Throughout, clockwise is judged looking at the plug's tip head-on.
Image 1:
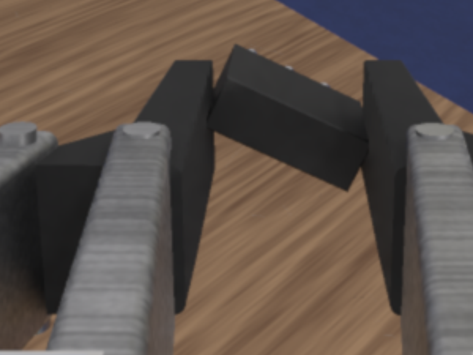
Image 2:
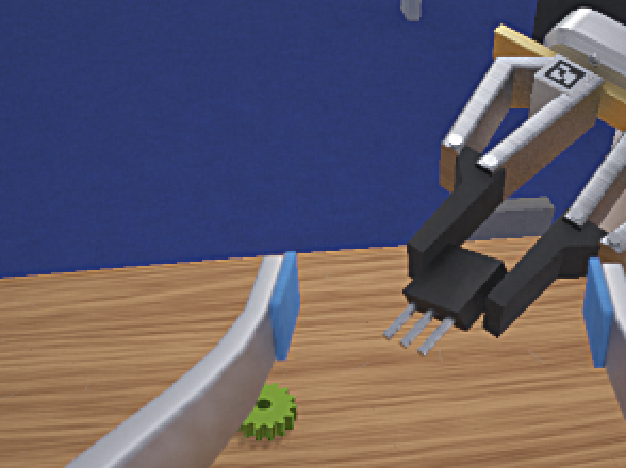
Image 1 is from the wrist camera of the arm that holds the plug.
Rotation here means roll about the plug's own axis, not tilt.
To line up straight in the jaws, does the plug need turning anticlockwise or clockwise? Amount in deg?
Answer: clockwise, 26°
